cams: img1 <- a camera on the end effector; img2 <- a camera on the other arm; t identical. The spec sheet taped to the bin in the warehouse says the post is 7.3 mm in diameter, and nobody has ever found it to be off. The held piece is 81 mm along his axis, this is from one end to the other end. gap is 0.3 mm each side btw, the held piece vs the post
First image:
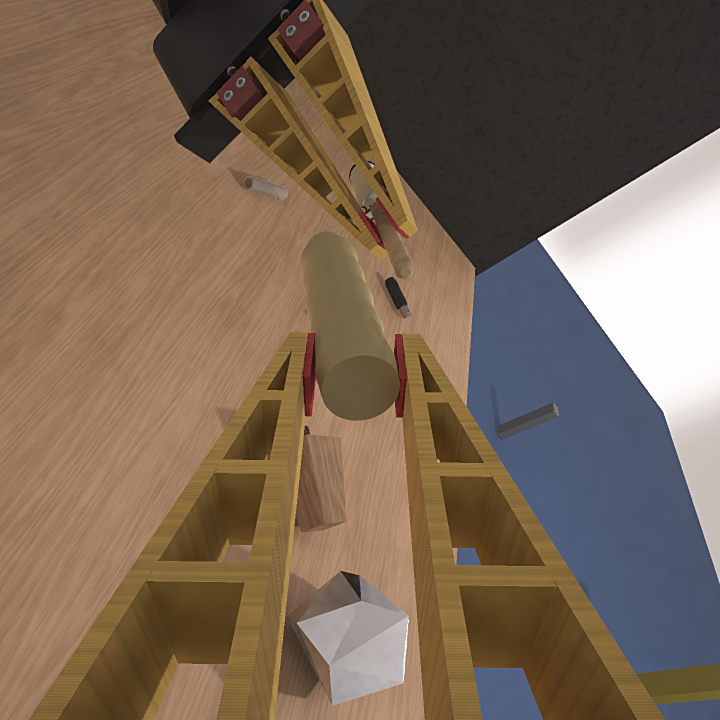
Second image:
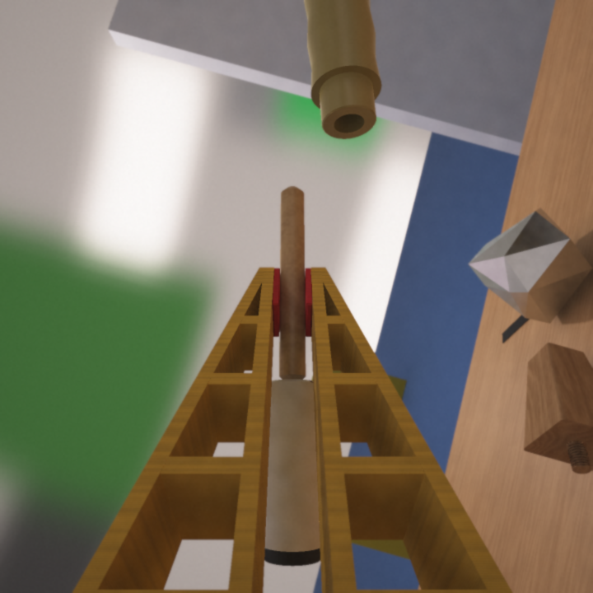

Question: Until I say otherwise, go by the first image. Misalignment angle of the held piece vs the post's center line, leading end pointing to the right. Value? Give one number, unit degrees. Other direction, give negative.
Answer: -1
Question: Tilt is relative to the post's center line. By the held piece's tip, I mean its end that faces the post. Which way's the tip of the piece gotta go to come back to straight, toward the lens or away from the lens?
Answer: Toward
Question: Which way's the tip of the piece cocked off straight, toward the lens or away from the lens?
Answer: Away
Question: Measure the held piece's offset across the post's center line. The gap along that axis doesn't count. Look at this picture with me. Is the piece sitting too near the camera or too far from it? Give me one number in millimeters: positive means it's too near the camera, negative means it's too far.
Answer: +19 mm
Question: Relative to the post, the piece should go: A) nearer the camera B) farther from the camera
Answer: B
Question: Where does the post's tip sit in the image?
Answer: (405, 272)
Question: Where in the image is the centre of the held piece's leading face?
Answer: (326, 251)
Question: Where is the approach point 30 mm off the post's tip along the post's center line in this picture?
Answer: (425, 317)
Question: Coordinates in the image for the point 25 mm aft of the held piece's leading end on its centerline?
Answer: (334, 281)
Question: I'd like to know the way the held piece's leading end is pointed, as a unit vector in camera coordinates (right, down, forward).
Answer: [-0.13, -0.54, 0.83]
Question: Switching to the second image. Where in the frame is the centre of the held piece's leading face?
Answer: (349, 123)
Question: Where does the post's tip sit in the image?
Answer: (292, 189)
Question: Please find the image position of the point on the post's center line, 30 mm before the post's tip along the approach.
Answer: (292, 110)
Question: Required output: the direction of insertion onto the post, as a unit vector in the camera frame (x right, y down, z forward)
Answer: [0.00, 0.95, -0.30]
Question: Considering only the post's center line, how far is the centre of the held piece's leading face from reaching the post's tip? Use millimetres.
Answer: 3 mm
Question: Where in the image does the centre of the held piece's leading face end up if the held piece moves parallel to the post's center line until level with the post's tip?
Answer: (349, 132)
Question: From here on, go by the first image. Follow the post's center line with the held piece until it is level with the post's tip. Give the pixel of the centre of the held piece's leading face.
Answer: (325, 247)
